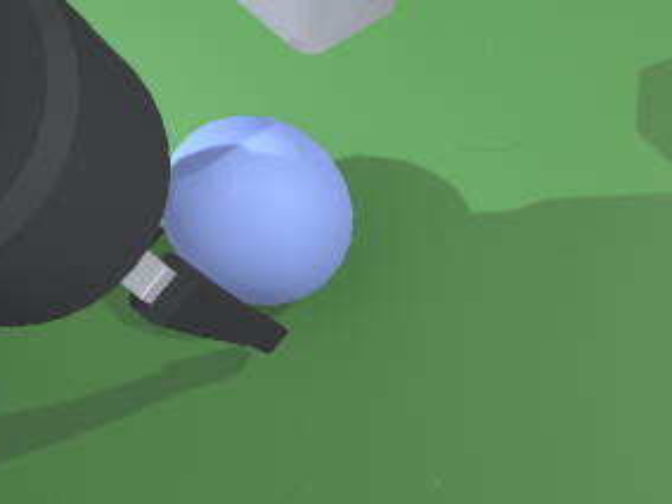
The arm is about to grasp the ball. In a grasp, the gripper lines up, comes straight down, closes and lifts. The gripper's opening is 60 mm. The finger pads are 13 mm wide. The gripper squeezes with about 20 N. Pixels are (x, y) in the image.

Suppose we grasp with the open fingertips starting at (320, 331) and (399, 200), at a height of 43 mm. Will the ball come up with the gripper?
No.
